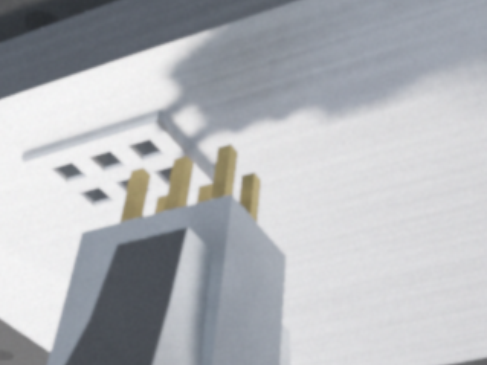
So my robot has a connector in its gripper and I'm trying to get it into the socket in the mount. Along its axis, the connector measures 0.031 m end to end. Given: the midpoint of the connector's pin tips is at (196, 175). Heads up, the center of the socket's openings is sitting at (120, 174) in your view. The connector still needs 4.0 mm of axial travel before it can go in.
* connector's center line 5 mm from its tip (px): (189, 217)
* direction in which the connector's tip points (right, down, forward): [0.02, -0.67, 0.74]
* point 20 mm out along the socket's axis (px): (78, 351)
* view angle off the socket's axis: 56°
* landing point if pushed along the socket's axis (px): (201, 143)

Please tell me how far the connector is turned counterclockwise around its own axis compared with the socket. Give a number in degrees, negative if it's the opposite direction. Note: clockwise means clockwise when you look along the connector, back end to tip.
-1

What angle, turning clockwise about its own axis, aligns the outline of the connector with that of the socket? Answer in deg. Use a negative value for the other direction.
-1

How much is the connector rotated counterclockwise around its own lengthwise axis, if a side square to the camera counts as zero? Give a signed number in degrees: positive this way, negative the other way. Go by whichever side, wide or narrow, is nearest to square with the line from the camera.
+35

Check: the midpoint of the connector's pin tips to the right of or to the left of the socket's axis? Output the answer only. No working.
right

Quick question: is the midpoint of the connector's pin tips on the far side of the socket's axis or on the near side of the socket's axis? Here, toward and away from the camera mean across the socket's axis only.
near side

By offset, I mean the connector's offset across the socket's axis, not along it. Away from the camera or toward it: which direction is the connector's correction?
Away from the camera.
